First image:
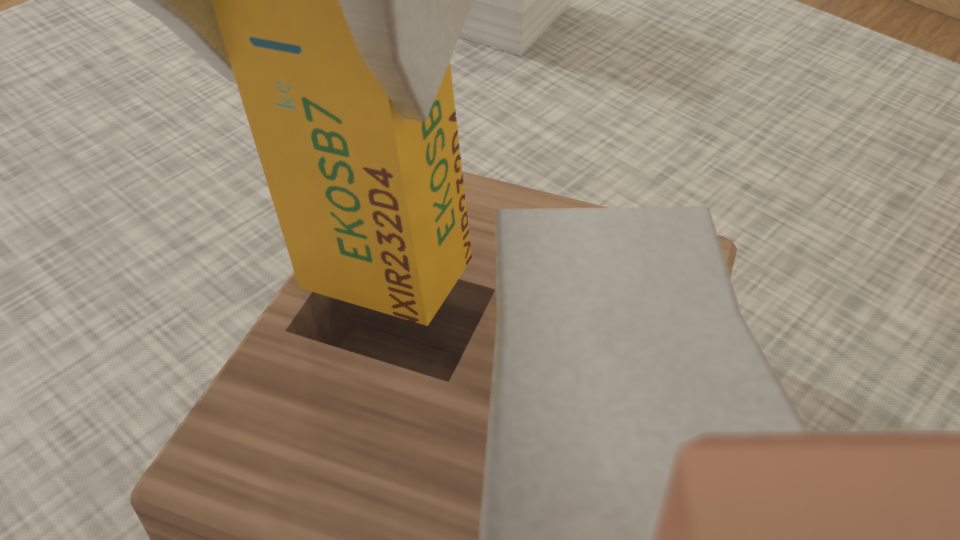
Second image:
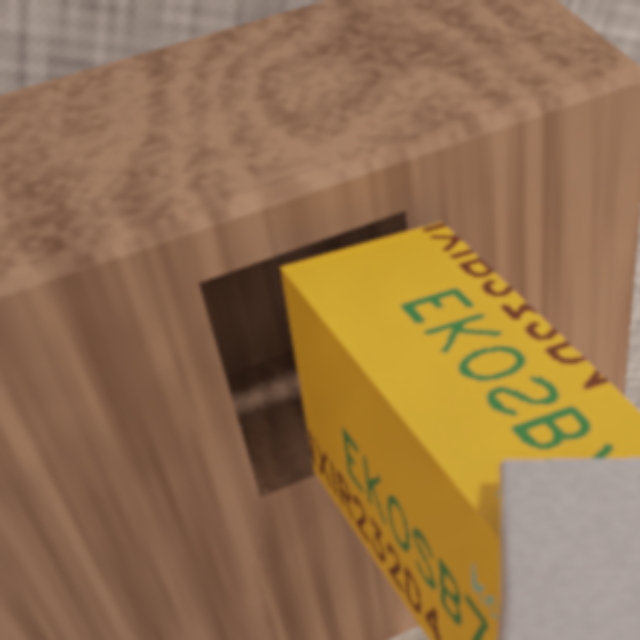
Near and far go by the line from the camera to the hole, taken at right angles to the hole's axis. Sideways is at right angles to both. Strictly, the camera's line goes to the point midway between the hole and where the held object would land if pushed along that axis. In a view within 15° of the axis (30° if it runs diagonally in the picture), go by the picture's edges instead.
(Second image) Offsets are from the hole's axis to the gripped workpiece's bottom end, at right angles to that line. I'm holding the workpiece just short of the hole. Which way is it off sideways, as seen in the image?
Right.
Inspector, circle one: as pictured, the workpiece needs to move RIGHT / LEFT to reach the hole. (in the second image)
Left
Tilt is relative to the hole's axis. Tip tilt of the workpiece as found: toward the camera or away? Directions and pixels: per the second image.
As found, the tip is tilted 5° away from the camera.
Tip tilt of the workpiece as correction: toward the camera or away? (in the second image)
As correction, the tip should be tilted 5° toward the camera.
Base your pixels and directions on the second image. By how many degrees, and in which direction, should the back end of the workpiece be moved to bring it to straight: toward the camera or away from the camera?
5°, away from the camera
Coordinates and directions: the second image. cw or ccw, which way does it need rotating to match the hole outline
ccw
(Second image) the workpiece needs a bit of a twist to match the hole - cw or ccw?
ccw
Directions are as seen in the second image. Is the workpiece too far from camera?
No
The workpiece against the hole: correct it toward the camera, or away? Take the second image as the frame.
away
